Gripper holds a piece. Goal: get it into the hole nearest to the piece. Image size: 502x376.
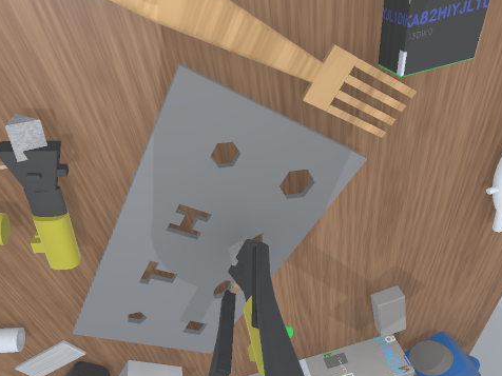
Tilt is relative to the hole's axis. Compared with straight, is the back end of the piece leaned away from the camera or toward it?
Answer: Toward the camera
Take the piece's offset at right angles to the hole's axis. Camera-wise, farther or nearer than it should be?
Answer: Nearer
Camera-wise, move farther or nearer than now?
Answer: Farther
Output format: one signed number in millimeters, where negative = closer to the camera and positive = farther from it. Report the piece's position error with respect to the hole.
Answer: -4
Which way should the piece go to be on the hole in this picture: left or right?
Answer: right
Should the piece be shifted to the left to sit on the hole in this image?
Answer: No
